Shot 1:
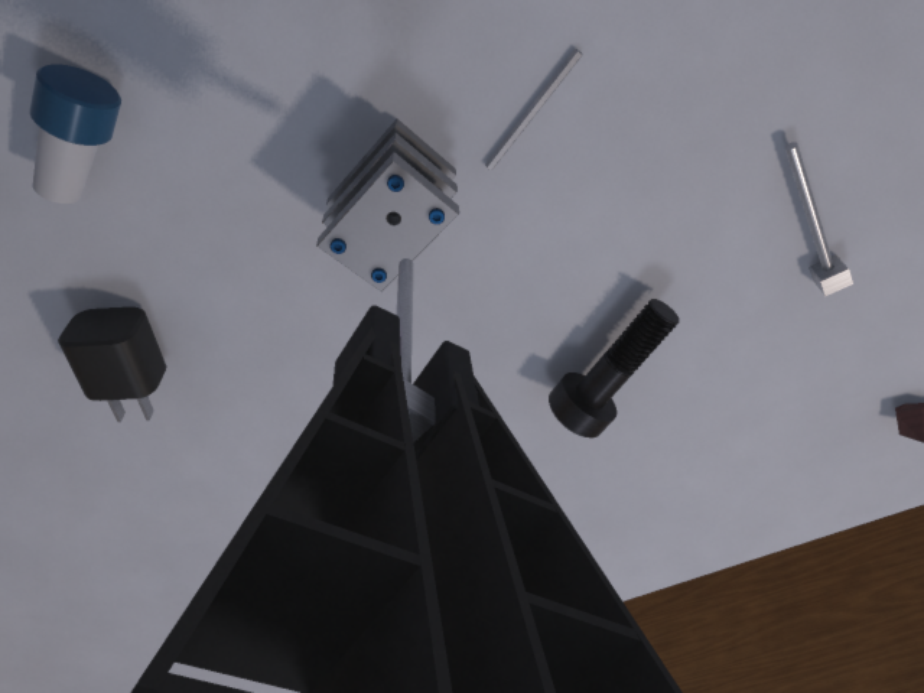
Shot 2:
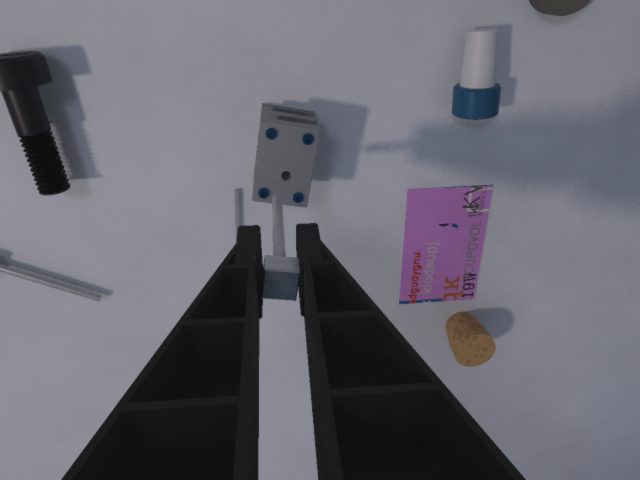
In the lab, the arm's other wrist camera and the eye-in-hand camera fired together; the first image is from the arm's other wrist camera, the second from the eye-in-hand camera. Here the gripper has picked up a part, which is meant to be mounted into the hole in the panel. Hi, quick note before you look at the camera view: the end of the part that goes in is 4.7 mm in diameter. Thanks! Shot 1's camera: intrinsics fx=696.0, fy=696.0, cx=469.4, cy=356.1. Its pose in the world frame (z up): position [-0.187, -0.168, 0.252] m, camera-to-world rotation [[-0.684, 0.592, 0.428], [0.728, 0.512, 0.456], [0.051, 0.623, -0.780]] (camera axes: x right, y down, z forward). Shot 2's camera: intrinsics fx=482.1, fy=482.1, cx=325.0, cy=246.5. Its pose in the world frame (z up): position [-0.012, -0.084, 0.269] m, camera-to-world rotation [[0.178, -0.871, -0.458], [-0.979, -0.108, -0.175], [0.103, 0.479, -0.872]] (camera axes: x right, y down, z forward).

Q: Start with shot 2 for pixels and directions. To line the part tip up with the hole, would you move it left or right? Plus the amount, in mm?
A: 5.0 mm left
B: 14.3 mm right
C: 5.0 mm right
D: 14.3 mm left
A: C
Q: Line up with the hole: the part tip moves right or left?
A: Right
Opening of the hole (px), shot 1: [393, 218]
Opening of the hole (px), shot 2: [286, 176]
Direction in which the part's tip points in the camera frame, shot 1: [-0.05, -0.62, 0.78]
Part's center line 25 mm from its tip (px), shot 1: [404, 310]
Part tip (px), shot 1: [406, 264]
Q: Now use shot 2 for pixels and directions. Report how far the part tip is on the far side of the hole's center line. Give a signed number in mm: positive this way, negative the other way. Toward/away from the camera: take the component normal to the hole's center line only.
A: 0.9
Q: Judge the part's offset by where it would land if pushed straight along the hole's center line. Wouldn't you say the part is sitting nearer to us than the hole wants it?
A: No
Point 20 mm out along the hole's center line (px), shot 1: [391, 248]
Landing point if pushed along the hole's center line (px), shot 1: [407, 223]
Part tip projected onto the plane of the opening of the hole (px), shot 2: [276, 178]
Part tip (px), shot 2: [277, 199]
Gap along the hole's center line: 27.1 mm
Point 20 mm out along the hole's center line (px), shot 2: [287, 190]
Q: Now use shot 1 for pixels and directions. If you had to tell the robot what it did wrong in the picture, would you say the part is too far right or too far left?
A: I'd say it's too far right.
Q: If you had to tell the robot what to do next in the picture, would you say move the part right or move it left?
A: I'd say move it left.
